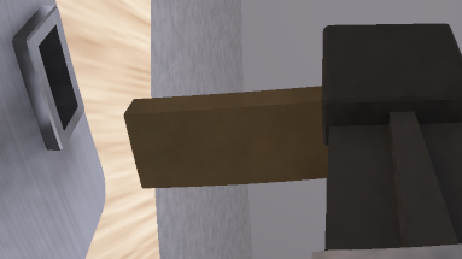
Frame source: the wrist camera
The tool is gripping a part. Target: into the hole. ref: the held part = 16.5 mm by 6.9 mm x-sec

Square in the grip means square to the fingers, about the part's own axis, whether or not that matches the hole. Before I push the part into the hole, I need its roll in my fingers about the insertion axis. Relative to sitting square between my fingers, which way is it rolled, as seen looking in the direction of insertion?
Clockwise
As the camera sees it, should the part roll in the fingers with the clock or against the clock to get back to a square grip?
against the clock
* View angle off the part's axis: 71°
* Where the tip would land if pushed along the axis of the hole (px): [85, 143]
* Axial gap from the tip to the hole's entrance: 11.2 mm
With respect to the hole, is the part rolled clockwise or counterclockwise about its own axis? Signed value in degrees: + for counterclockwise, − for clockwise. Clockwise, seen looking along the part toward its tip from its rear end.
-9
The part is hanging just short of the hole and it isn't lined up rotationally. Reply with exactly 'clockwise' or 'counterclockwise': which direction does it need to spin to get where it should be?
counterclockwise
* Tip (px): [136, 144]
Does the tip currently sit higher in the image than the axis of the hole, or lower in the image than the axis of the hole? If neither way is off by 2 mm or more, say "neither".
Lower
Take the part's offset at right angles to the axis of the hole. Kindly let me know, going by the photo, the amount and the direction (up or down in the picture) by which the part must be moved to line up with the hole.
Up, 12.5 mm
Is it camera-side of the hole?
No.
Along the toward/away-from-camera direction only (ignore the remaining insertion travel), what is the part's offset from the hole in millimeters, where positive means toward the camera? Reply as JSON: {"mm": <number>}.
{"mm": -11.7}
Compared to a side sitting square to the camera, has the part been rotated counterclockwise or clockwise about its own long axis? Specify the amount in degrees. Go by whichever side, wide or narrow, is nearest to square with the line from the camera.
Counterclockwise, 28°
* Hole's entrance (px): [59, 78]
